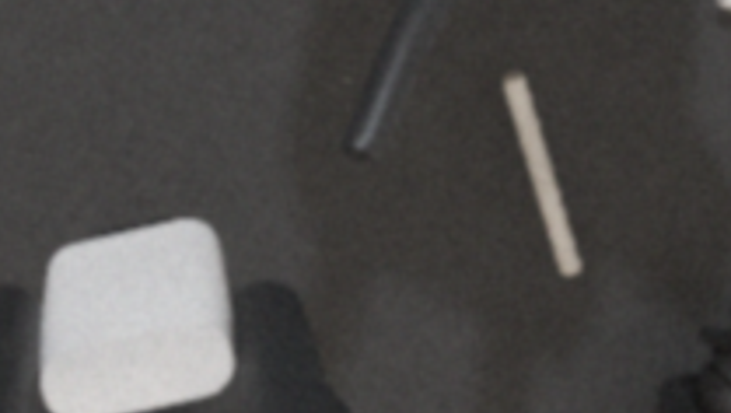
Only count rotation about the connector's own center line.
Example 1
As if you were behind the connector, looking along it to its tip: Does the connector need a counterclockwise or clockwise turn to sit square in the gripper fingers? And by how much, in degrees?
clockwise, 13 degrees
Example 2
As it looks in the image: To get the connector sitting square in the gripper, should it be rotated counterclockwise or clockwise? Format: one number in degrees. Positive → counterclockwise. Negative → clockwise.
-13
